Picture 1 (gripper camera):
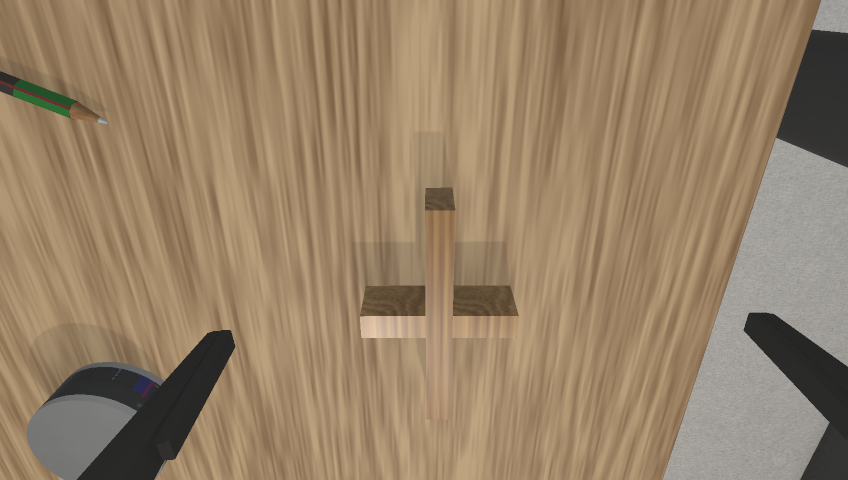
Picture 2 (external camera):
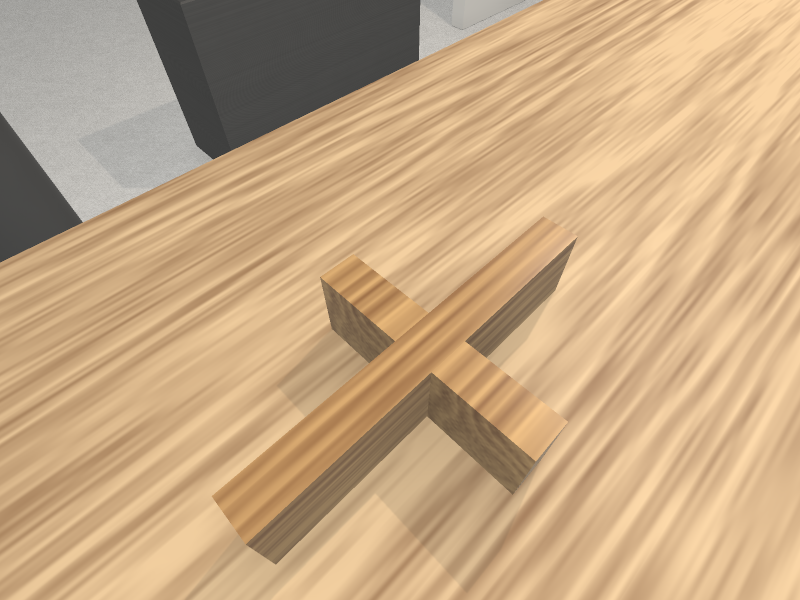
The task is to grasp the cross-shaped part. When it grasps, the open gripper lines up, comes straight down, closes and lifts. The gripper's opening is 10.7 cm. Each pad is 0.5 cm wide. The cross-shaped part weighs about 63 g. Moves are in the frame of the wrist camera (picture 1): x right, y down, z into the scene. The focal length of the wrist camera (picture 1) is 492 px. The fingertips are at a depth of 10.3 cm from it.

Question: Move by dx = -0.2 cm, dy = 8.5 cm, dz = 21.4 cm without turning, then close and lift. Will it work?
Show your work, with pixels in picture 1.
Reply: Open fingertips: [357, 403] and [524, 399]
Their height above the table: 2.2 cm
Way in: clear.
The fingers overlap it by 1.0 cm from their tips.
Width at the pads: 1.4 cm
Once gripped, the pads press on it head-on.
Weight: about 63 g
Center of mass: [438, 310], 6.7 cm horizontally from the middle of where it's gripped
The pads can hold that.
Answer: Yes
